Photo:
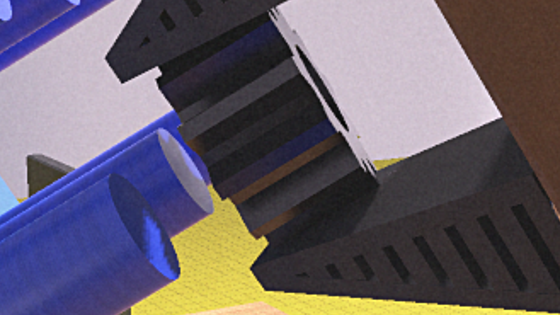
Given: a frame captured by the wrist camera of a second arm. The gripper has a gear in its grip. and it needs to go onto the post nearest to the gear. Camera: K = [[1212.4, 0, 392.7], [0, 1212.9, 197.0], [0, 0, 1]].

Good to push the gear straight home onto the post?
Yes. It's lined up and straight, so slide it straight on.

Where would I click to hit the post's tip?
(186, 170)

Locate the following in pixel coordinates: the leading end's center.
(217, 152)

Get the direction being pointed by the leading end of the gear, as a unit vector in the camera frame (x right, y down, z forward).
[-0.86, 0.51, 0.08]

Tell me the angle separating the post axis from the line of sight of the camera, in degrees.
78°

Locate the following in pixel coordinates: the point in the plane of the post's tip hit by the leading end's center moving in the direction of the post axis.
(186, 171)

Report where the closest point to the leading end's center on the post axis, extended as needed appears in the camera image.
(216, 152)
